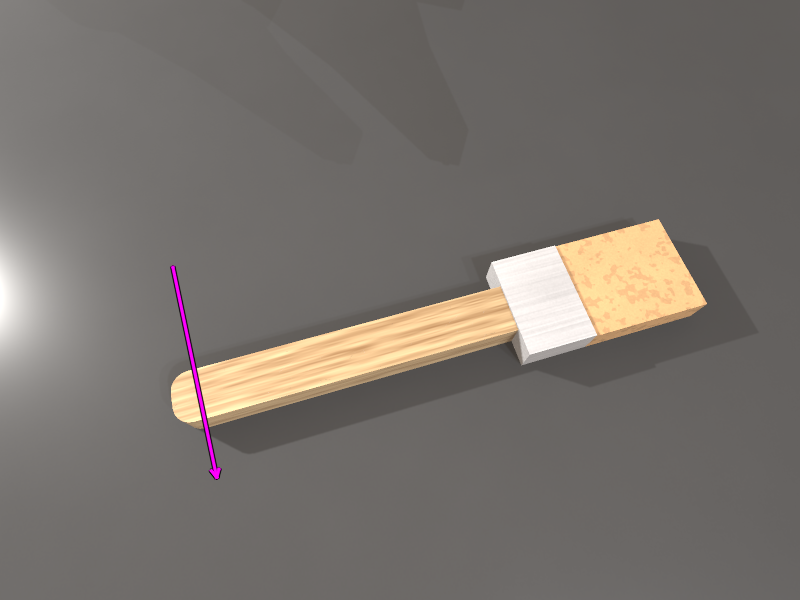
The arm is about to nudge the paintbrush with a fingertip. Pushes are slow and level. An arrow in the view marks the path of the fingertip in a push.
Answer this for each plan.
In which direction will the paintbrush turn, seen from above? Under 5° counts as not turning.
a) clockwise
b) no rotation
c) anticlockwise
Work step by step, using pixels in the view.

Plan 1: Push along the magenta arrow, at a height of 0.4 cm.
Center of mass: (484, 319)
Path: (172, 267) to (216, 477)
Looking along the push, its line passes 10.6 cm right of the center of mass.
Pushing on the right turns it counterclockwise.
Answer: c
